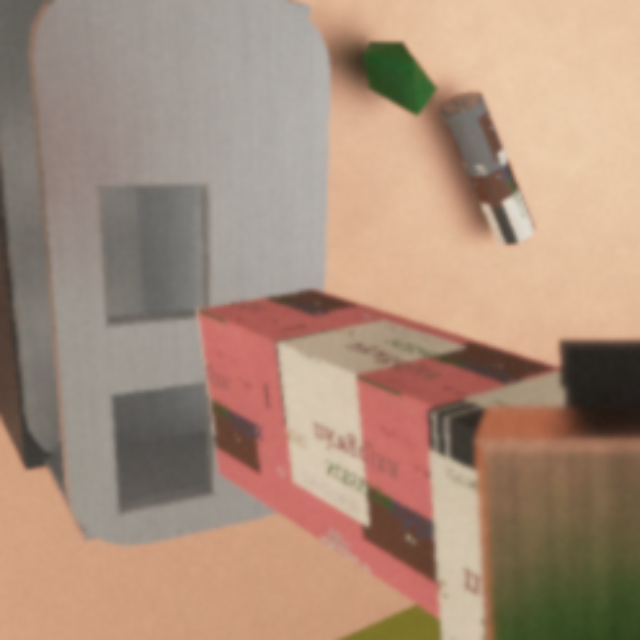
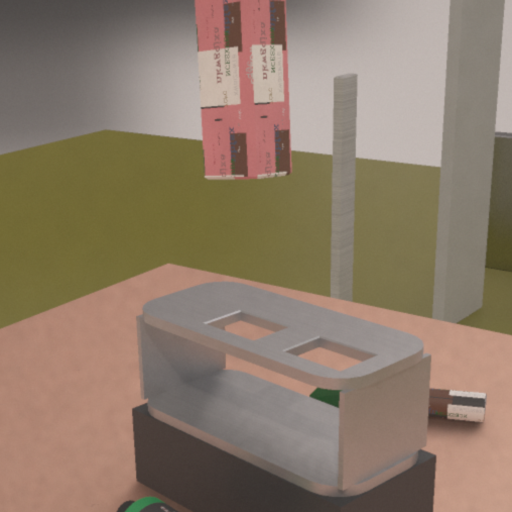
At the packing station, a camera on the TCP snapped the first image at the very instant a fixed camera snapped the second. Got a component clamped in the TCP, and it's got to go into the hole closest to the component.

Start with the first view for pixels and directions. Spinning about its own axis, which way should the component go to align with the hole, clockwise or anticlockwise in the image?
It should go clockwise.
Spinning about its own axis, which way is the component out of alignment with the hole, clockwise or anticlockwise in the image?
It's out anticlockwise.
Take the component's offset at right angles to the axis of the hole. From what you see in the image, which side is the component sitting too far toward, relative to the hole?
The left
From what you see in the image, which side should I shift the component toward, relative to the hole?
The right
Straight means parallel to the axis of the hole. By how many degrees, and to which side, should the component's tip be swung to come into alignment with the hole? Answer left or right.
7 degrees, right
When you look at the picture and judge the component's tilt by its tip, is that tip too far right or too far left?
The tip is too far left.
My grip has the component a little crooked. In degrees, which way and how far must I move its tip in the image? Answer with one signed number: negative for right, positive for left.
-7°
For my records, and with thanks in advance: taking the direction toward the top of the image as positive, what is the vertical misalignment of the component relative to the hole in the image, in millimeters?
-4 mm
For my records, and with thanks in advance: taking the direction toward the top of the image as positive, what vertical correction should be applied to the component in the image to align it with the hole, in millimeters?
+4 mm
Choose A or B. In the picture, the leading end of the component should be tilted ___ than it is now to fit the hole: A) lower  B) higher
B
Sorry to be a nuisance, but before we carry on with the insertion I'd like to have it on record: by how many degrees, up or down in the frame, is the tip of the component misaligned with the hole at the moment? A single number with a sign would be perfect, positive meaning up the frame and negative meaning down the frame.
-7°
